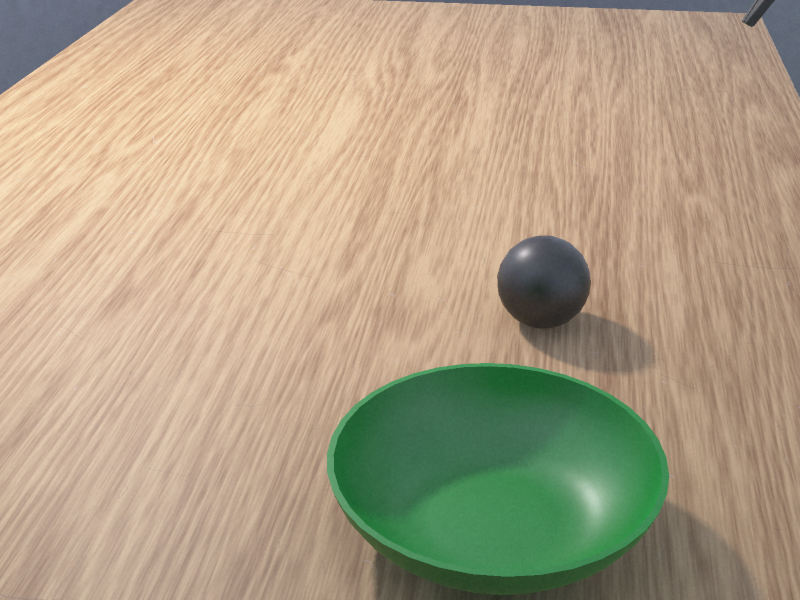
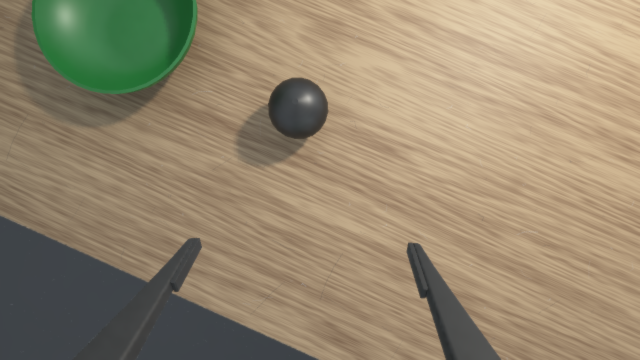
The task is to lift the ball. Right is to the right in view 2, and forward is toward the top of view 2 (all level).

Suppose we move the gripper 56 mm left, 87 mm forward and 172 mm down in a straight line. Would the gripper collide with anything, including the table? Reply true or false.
true
